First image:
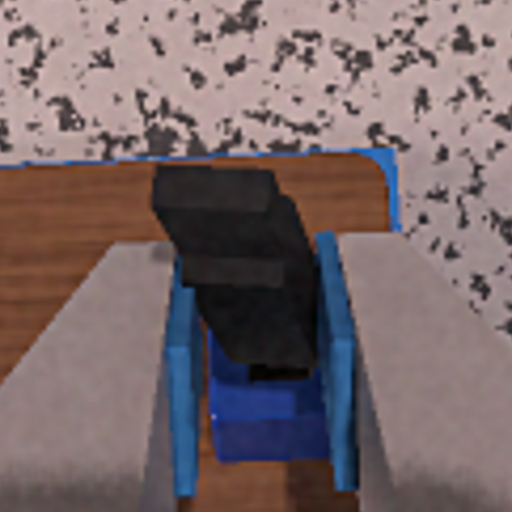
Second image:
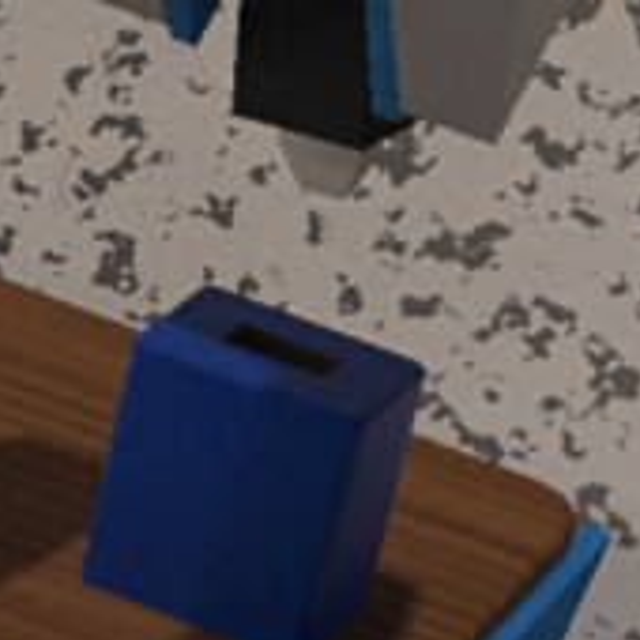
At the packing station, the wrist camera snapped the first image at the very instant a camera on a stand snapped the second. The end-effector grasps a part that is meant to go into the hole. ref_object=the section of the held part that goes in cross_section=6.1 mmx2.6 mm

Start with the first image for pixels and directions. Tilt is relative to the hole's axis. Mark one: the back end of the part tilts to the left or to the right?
left
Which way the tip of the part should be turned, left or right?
It should be turned to the left.
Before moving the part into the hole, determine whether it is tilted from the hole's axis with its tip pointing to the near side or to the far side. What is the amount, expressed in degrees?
3 deg to the far side
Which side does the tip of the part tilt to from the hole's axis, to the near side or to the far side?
far side
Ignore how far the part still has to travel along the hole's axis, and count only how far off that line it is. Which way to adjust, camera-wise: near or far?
Far.
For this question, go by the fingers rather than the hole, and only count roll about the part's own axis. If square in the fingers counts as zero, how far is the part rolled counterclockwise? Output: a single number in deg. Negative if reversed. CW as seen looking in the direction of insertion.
-9
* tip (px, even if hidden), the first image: [285, 339]
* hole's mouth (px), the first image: [280, 364]
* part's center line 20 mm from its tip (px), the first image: [257, 281]
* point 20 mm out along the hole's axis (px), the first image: [279, 302]
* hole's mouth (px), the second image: [283, 349]
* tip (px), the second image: [325, 192]
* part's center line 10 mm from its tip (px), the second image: [337, 40]
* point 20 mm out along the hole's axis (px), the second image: [353, 61]
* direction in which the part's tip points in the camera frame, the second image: [-0.10, 0.87, 0.49]
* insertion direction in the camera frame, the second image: [-0.25, 0.84, 0.48]
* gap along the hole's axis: 12 mm
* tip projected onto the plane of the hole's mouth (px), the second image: [285, 358]
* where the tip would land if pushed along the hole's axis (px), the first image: [285, 373]
